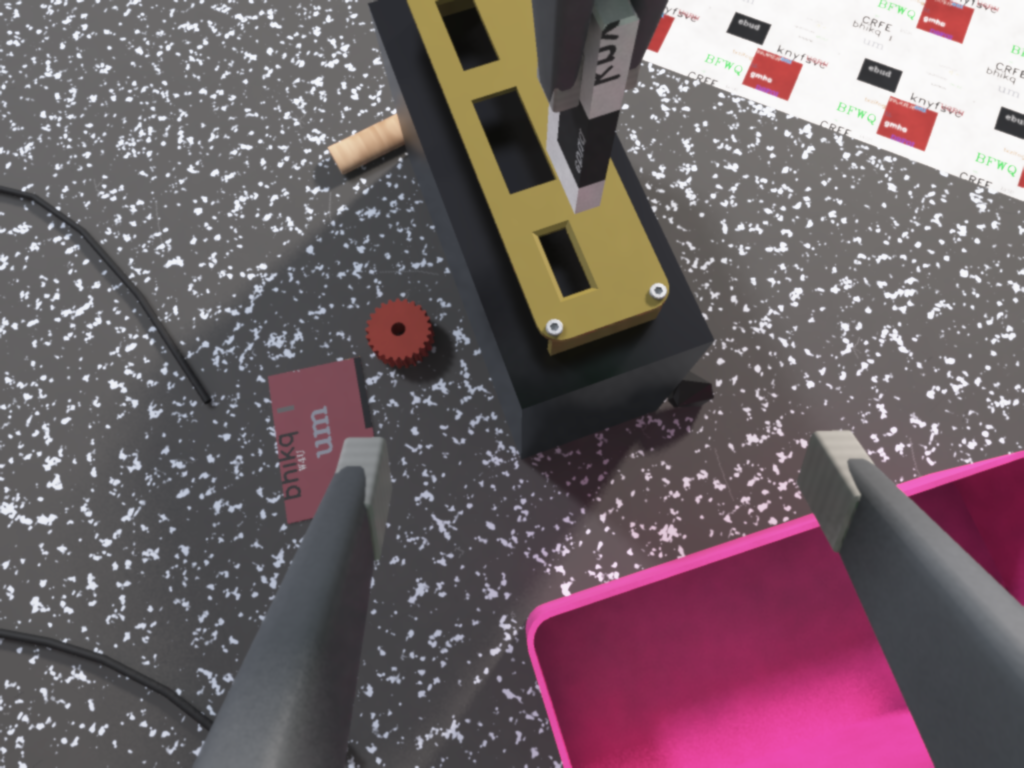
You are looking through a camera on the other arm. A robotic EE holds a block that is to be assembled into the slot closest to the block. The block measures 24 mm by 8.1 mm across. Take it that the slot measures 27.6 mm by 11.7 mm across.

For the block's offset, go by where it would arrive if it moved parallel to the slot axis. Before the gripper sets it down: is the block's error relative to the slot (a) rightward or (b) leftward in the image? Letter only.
b
